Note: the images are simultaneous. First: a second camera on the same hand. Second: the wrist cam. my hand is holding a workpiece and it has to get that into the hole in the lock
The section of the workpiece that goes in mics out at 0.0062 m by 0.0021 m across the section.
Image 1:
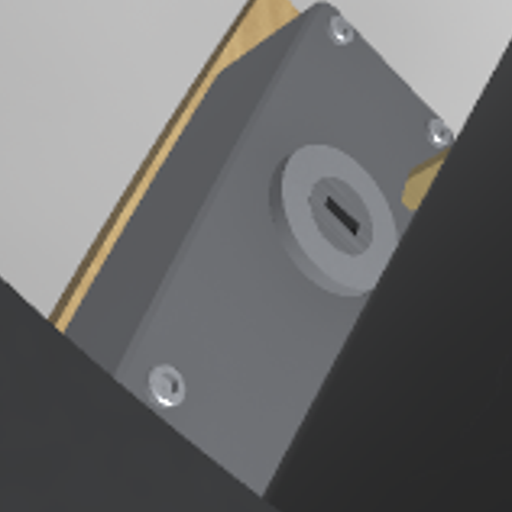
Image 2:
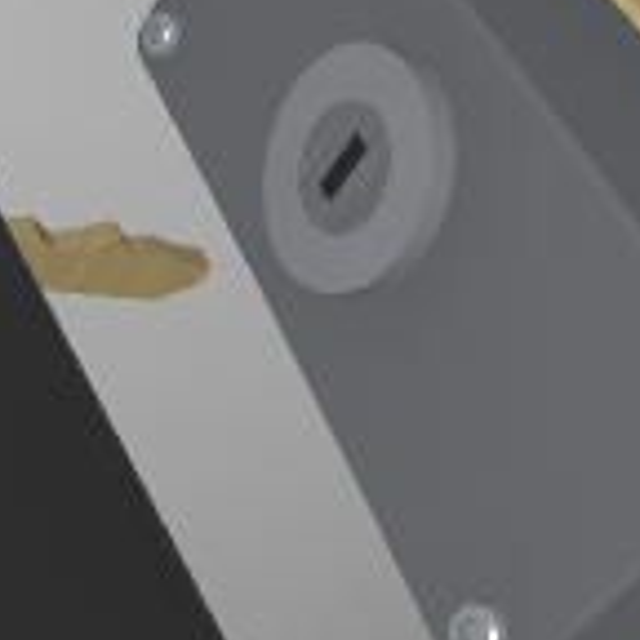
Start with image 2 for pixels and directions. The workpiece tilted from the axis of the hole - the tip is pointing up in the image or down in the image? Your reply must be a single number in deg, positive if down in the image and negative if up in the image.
0

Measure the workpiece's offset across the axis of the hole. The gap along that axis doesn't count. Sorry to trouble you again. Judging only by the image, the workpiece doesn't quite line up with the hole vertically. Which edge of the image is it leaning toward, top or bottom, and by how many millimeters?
Bottom, 9 mm

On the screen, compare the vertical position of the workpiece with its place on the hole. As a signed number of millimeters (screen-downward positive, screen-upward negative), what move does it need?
-9 mm

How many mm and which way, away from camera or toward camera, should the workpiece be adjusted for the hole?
7 mm away from the camera.

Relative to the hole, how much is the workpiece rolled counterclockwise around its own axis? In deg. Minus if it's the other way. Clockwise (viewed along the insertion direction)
0
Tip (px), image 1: (408, 200)
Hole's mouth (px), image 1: (342, 215)
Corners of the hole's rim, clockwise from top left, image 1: (328, 195), (359, 225), (355, 236), (323, 206)
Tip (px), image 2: (201, 266)
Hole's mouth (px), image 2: (343, 167)
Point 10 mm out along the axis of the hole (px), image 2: (257, 156)
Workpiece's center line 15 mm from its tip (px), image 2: (39, 250)
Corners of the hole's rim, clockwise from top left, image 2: (357, 130), (368, 149), (329, 202), (318, 184)
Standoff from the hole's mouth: 19 mm
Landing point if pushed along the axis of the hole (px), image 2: (378, 279)
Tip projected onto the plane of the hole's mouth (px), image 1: (306, 256)

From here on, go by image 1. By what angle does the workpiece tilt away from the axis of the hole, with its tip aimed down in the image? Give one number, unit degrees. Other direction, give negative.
0

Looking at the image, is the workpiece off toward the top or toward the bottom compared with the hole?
It's off toward the bottom of the image.

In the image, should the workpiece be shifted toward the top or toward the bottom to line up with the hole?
Toward the top
